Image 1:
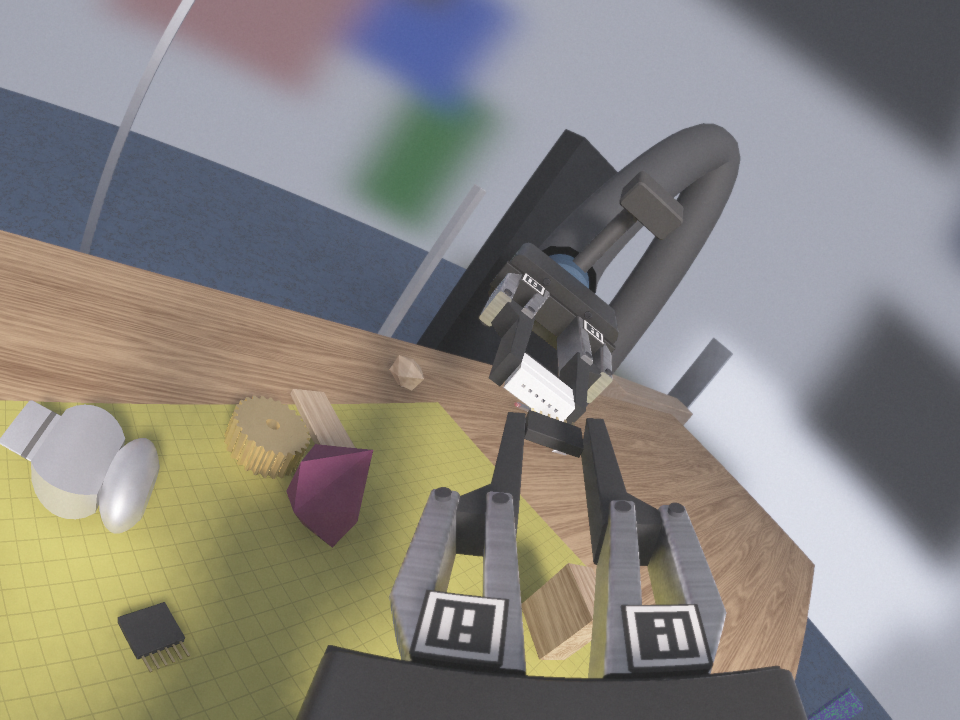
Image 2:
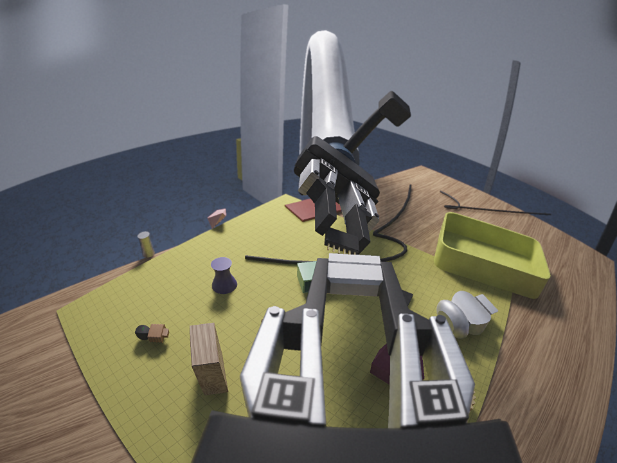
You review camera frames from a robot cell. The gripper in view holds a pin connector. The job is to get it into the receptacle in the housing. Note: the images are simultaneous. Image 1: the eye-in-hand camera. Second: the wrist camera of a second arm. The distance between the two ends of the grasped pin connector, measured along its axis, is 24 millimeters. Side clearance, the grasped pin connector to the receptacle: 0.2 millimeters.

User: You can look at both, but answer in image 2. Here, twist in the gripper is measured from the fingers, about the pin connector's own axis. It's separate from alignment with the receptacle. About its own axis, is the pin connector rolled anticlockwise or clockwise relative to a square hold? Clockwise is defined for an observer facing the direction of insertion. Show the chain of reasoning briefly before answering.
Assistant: Across its leading end, its midline runs from (327, 249) to (355, 258)
Square in the fingers, that would run from (329, 246) to (353, 261)
So it's rolled about 16° clockwise
Answer: clockwise

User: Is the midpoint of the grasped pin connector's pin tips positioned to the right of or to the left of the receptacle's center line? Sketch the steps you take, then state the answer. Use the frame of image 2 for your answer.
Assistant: Leading end at (341, 254), receptacle at (353, 262)
Gap along the axis ≈ 7.8 mm
Pushed straight in, it lands at (341, 261)
Its miss has a component of 12.1 px to the left
Scale that way ≈ 1.7 px/mm
Offset = 12.1 / 1.7 = 7.1 mm
Answer: left

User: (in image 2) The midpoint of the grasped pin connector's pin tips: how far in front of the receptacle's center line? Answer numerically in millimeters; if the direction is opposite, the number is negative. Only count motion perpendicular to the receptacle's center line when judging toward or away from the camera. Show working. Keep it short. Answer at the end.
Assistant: Image 2: leading end at (341, 254), receptacle at (353, 262)
Image 1: leading end at (553, 416), receptacle at (539, 398)
Let g be the gap along the axis, d the offset away from image 2's camera, and s the offset to the right in image 2
s ≈ -7.1 mm
In image 2 it looks 5.3 mm out along the axis: 0.59 g - 0.8 d - 0.03 s = 5.3
In image 1 it looks 7.0 mm out along the axis: 0.39 g + 0.68 d - 0.63 s = 7.0
Solving: g = 7.7 mm, d = -0.7 mm
Answer: +0.7

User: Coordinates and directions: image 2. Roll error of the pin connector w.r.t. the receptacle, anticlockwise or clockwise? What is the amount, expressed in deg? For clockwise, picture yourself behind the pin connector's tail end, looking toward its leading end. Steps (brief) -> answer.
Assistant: Across its leading end, its midline runs from (327, 249) to (355, 258)
Matched to the receptacle, that would run from (326, 253) to (356, 255)
So it's rolled about 18° anticlockwise
Answer: 18° anticlockwise

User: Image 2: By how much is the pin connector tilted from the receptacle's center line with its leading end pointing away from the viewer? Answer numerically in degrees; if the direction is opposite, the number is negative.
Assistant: 0
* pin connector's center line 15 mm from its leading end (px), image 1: (553, 433)
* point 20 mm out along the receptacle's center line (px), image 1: (539, 419)
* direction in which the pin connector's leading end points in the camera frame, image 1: [0.13, -0.31, 0.94]
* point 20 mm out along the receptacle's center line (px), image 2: (352, 243)
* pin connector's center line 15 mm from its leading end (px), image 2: (341, 241)
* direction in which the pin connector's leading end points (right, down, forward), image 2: [-0.10, 0.51, -0.85]
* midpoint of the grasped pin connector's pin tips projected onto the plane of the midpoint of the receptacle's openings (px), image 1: (552, 408)

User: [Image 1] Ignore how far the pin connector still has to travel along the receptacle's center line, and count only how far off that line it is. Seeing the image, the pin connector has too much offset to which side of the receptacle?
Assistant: The right

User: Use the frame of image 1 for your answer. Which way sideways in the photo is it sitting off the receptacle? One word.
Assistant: right
